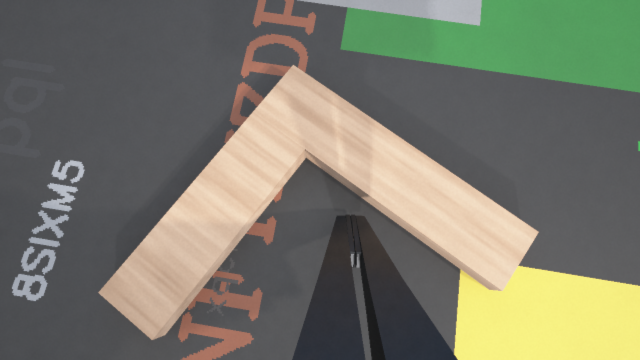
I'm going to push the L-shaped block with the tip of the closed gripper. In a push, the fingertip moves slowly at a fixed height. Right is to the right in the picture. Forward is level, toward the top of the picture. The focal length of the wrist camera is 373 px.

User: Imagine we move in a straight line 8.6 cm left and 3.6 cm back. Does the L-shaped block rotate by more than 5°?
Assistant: Yes.

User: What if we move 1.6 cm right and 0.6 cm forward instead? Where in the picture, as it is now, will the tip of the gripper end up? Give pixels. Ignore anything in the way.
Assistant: (393, 203)

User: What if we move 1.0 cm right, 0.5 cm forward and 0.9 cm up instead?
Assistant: (380, 202)
